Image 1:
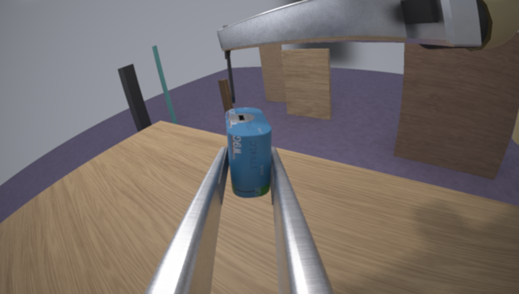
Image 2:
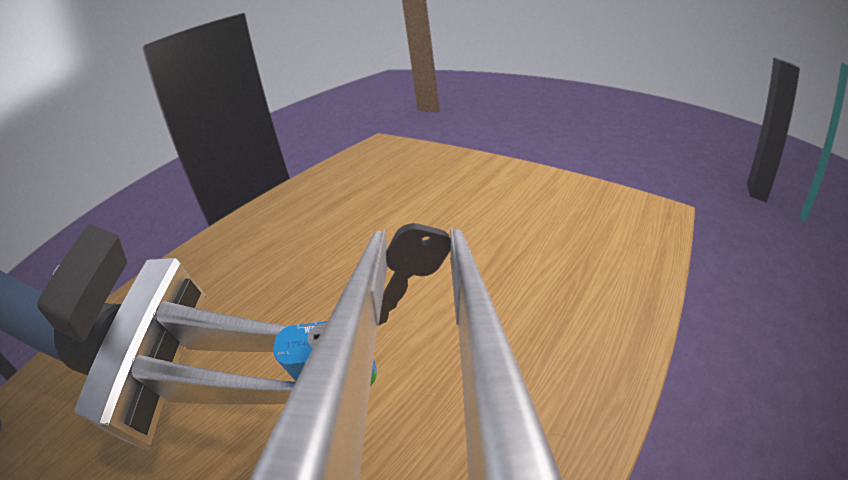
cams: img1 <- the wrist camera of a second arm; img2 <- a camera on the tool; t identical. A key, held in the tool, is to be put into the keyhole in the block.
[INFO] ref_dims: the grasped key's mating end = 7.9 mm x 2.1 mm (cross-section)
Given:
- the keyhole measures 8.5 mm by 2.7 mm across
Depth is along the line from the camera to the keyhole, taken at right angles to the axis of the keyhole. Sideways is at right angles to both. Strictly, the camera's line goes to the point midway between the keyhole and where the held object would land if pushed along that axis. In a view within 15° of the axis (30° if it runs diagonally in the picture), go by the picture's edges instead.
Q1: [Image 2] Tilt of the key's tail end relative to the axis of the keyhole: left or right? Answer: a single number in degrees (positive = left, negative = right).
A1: -29
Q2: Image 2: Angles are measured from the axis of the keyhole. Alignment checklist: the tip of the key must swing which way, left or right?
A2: right
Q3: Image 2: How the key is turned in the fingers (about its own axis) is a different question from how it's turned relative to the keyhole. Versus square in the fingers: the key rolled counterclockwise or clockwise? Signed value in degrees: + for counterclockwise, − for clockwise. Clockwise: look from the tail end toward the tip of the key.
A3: +11
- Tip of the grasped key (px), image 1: [233, 103]
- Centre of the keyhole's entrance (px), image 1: [241, 117]
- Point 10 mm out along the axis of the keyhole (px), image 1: [240, 99]
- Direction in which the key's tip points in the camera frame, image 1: [0.14, 0.99, -0.04]
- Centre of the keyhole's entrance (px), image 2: [322, 336]
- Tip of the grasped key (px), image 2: [377, 323]
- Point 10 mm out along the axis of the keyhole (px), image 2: [315, 324]
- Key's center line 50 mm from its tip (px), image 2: [425, 238]
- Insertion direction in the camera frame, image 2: [0.10, 0.72, 0.69]
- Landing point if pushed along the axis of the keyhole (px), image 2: [377, 324]
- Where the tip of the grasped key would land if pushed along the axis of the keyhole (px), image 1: [233, 104]
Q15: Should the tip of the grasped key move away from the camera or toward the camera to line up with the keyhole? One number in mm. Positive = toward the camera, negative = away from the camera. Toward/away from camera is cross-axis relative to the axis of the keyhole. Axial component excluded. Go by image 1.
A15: +25
